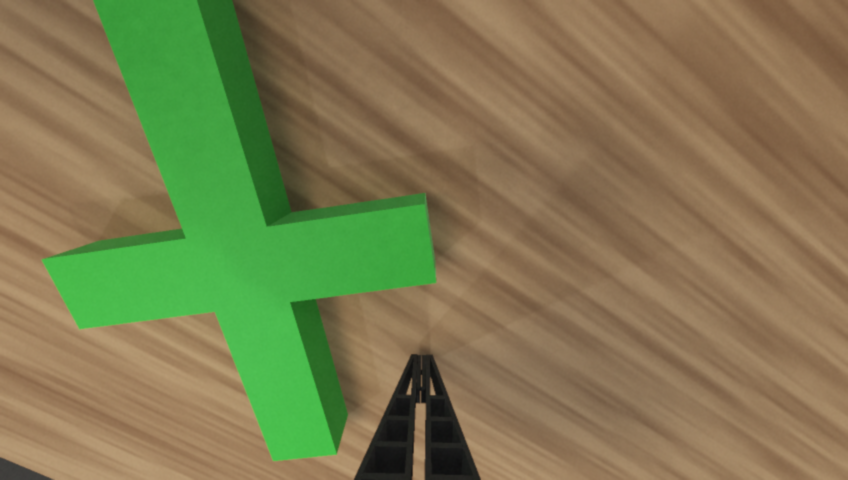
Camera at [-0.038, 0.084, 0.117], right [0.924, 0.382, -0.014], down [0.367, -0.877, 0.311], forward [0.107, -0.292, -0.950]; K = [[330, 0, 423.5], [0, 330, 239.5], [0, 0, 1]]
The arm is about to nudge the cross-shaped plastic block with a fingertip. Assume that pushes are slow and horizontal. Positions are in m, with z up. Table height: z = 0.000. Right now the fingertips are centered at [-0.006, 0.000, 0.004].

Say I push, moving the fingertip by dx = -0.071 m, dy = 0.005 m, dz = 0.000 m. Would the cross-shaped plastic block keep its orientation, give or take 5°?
No

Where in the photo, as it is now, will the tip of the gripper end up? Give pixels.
[255, 291]
